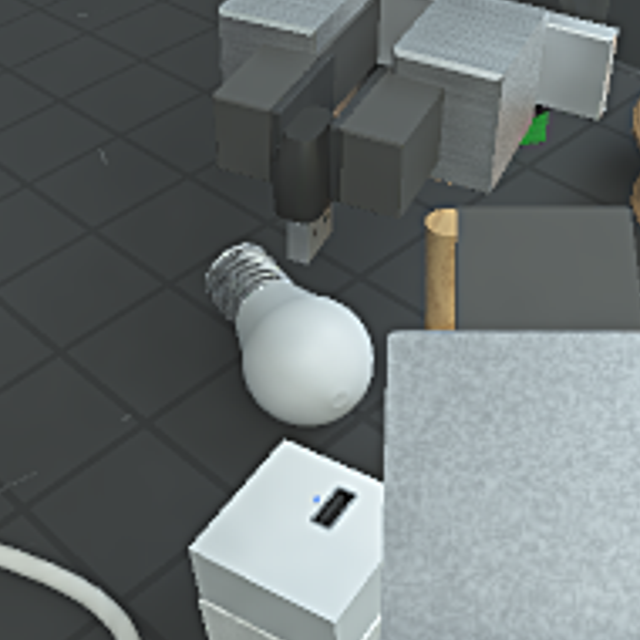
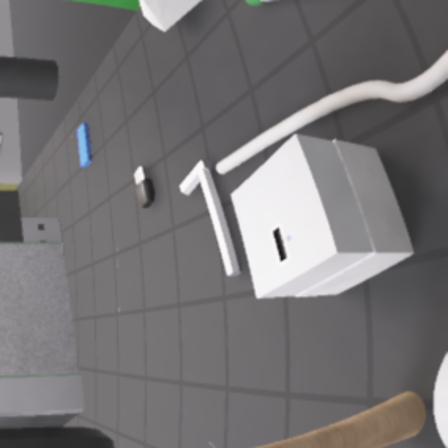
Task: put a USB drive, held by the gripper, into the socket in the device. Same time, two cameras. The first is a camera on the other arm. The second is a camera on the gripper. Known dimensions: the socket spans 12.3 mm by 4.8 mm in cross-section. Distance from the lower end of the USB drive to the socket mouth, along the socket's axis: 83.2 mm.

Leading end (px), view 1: [310, 244]
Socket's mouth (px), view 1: [334, 507]
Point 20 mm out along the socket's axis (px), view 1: [329, 454]
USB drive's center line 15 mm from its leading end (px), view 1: [309, 185]
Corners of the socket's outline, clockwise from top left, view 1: [339, 488], [355, 495], [329, 528], [312, 520]
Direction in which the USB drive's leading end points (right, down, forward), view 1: [-0.07, 0.70, 0.71]
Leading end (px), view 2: [60, 239]
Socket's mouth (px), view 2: [279, 244]
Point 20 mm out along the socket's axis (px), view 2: [238, 244]
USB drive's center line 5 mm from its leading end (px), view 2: [43, 239]
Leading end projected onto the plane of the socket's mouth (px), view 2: [281, 242]
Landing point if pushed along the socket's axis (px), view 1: [330, 507]

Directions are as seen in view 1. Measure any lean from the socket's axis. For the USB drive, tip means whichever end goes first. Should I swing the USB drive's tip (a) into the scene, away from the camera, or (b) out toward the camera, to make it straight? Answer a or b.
b

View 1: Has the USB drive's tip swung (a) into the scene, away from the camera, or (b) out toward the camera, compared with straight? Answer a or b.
a

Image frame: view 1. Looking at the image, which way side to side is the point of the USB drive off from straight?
Left

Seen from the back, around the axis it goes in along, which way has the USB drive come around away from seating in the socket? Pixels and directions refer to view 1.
Counterclockwise

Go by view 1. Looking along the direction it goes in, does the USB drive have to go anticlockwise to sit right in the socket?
No

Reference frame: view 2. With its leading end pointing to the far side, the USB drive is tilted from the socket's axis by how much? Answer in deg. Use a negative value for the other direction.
-4

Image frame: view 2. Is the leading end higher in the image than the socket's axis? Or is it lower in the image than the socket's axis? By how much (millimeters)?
0.7 mm higher
